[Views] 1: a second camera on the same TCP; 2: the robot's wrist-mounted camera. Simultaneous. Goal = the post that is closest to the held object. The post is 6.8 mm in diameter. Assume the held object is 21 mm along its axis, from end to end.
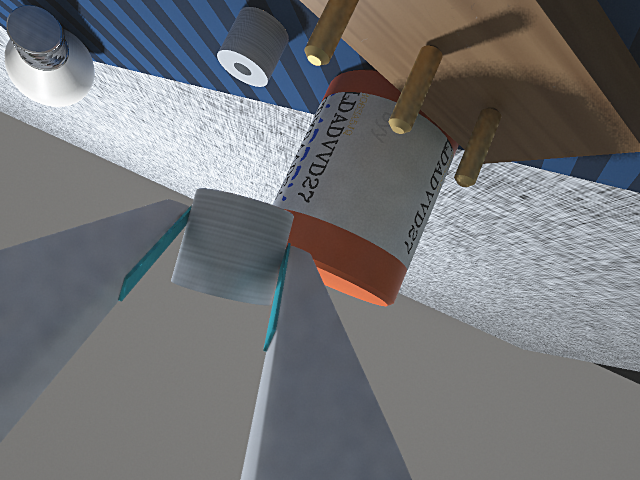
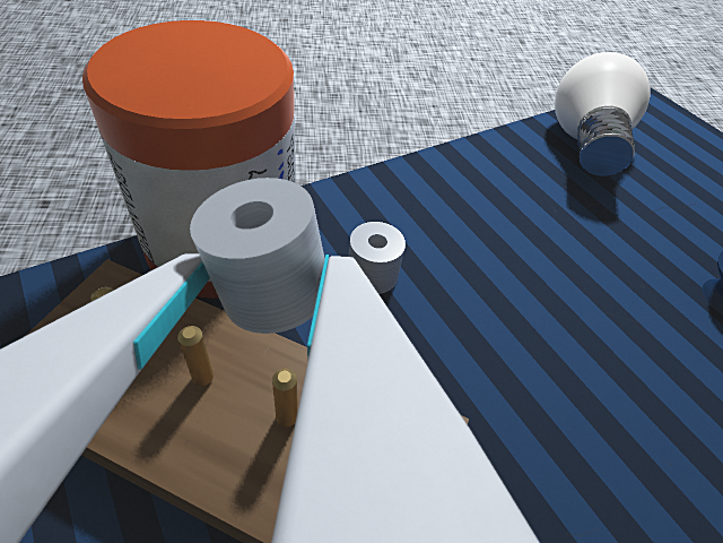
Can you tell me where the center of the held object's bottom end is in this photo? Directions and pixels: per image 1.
[246, 202]
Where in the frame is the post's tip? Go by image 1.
[314, 60]
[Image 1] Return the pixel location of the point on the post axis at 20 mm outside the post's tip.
[280, 130]
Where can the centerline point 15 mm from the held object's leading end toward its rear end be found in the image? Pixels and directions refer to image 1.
[229, 266]
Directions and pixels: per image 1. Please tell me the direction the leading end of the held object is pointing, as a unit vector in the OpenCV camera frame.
[0.25, -0.97, 0.07]
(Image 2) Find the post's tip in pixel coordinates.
[284, 376]
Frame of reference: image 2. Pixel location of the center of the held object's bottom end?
[276, 291]
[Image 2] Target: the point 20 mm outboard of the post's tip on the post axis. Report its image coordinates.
[282, 336]
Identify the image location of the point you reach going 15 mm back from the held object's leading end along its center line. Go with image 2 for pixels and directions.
[259, 239]
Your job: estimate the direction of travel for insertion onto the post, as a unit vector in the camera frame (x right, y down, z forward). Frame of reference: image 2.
[-0.09, 0.64, 0.76]
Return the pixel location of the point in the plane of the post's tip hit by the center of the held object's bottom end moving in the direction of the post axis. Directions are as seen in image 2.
[282, 380]
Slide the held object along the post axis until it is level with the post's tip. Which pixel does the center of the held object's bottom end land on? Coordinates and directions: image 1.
[316, 59]
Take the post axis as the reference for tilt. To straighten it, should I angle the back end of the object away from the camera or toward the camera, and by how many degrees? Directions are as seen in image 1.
Toward the camera, 3 degrees
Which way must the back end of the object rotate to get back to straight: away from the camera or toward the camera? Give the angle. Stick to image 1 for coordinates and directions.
Toward the camera, 3°
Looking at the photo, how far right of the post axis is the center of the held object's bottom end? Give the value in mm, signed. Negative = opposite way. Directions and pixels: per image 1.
0.3
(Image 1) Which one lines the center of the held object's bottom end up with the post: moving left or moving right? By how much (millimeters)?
left, 0.3 mm
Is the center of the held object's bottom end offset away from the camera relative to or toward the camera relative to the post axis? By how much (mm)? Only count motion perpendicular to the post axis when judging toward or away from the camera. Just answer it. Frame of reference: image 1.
toward, 1.1 mm
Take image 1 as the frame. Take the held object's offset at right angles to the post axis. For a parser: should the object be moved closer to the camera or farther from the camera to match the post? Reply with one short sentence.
It should be moved farther from the camera.
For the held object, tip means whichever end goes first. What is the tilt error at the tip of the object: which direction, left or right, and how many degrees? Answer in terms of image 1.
Left, 11°
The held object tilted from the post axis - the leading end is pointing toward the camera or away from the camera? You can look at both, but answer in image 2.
toward
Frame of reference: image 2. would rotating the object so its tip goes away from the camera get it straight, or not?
yes
